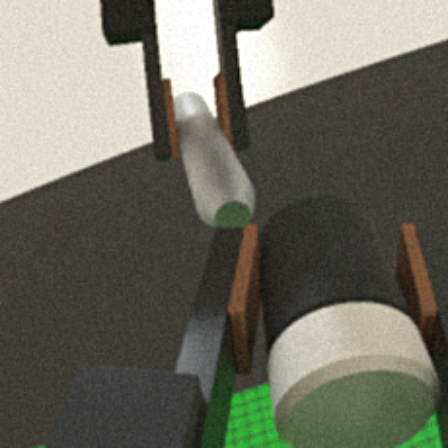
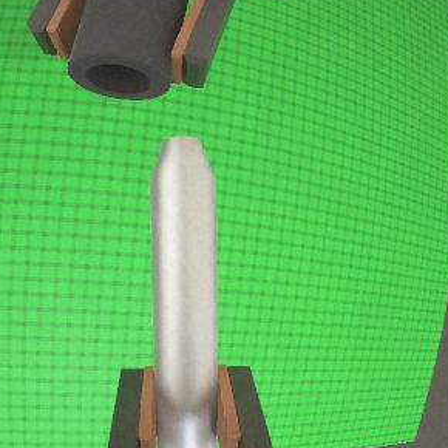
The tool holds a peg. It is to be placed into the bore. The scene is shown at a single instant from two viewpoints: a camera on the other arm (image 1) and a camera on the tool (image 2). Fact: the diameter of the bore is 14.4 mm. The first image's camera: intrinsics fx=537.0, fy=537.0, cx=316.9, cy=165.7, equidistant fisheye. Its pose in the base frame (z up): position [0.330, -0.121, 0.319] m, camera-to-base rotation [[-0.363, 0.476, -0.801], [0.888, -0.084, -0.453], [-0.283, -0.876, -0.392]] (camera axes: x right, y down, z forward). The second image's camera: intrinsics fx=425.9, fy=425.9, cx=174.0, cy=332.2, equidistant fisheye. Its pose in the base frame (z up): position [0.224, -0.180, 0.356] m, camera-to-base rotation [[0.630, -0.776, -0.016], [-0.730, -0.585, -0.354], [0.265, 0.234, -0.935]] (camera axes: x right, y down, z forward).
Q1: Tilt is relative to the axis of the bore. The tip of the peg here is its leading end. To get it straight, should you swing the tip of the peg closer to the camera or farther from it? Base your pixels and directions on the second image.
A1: farther
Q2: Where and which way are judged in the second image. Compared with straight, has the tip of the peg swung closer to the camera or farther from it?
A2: closer
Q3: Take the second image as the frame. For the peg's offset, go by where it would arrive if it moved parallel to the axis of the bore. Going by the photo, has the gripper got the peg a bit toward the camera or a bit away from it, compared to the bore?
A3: A bit toward the camera, 2.1 mm.
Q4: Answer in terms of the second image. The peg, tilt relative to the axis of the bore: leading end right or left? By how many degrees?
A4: 11° left
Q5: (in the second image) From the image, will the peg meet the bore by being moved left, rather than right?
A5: Yes
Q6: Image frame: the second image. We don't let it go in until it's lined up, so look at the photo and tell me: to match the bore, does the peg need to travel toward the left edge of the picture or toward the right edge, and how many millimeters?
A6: Toward the left edge, 15.5 mm
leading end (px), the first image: x=232, y=217
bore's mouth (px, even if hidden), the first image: x=316, y=247
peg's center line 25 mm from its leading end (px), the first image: x=214, y=172
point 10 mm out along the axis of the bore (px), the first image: x=309, y=219
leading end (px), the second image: x=181, y=141
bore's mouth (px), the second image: x=118, y=79
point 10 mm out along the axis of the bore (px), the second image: x=108, y=120
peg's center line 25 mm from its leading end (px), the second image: x=184, y=262
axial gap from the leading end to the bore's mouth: 12.5 mm
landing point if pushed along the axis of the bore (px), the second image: x=191, y=88
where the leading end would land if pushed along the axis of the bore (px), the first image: x=233, y=252
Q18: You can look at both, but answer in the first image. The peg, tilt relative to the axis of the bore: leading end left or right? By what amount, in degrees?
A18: 11° right
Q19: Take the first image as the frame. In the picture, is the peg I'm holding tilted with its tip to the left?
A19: No
